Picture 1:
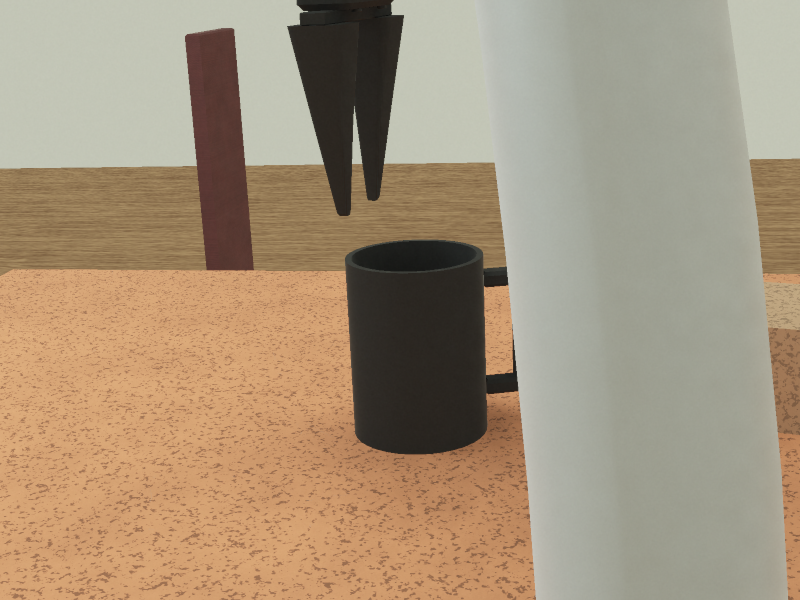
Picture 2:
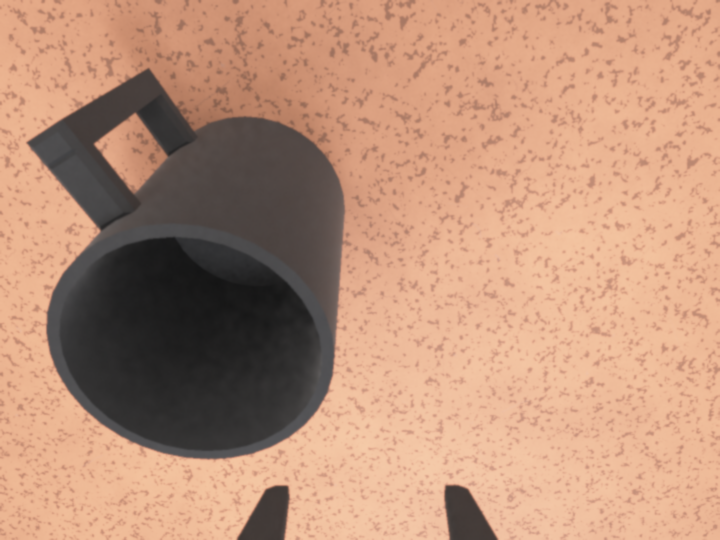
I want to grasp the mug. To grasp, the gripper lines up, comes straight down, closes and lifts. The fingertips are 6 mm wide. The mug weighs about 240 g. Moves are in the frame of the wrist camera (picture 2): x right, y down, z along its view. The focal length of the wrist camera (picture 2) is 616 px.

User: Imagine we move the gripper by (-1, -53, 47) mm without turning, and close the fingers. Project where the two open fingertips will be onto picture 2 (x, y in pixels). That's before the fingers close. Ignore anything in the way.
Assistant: (303, 262) and (418, 261)

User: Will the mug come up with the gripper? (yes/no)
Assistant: yes

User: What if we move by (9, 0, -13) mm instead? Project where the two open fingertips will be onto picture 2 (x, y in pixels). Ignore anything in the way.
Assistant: (326, 515) and (497, 515)

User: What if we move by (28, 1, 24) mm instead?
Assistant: (407, 464) and (538, 464)
